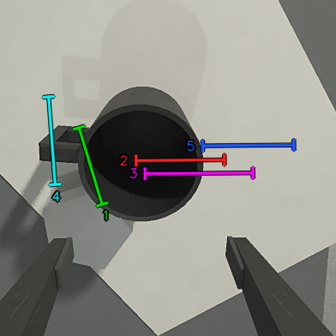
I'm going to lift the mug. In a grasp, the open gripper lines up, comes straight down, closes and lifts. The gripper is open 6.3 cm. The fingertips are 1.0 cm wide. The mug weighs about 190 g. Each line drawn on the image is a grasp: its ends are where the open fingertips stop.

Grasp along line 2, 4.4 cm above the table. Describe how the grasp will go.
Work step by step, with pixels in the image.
Open fingertips: (136, 160) and (224, 159)
Way in: clear.
The fingers overlap it by 3.6 cm from their tips.
Width at the pads: 0.5 cm
Once gripped, the pads press on it head-on.
Weight: about 190 g
Center of mass: (133, 143), 4.2 cm horizontally from the middle of where it's gripped
The pads can hold that.
Answer: It's held firmly, and lifts cleanly.
